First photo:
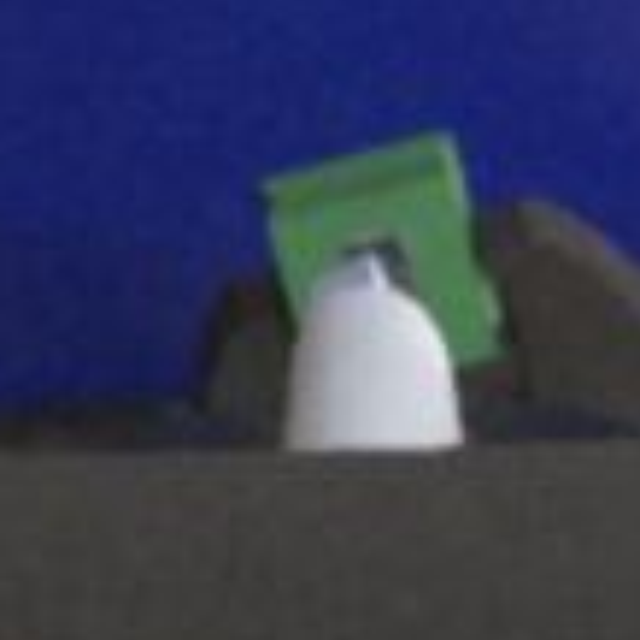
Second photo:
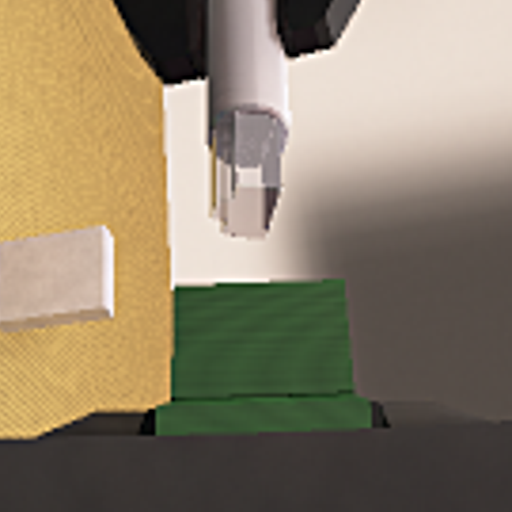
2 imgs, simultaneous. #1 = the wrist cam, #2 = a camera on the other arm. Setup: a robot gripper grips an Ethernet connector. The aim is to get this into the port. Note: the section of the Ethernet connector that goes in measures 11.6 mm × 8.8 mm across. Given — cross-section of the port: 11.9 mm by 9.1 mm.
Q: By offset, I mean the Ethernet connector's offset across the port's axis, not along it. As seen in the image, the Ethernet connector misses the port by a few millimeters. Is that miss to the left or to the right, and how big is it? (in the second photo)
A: To the left, 0.8 mm

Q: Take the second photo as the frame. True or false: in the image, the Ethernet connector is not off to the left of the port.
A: False

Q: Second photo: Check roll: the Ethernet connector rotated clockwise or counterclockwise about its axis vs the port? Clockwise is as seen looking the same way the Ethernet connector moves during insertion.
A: Counterclockwise

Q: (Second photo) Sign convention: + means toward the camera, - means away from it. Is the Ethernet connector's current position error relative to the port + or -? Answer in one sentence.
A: The error is -.

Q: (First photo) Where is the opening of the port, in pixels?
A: [384, 290]

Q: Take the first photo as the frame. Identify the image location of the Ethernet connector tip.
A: [370, 316]

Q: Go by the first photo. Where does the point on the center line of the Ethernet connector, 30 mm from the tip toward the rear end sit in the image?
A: [373, 415]

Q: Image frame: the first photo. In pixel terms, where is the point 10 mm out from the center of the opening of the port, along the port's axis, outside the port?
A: [385, 312]

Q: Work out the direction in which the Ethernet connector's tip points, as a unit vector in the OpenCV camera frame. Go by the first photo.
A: [0.06, -0.17, 0.98]

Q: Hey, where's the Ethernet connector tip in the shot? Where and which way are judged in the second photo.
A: [251, 213]

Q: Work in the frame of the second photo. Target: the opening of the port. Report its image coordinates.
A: [260, 332]

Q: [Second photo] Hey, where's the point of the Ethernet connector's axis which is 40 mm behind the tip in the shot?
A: [244, 34]

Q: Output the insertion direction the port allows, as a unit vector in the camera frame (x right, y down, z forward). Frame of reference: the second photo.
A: [0.00, 0.76, -0.65]

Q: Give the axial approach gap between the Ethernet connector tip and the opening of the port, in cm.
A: 2.31 cm

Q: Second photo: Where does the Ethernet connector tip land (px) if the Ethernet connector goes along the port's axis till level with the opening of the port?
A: [255, 346]

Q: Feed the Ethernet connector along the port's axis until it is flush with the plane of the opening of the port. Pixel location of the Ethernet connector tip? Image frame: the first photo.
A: [369, 264]
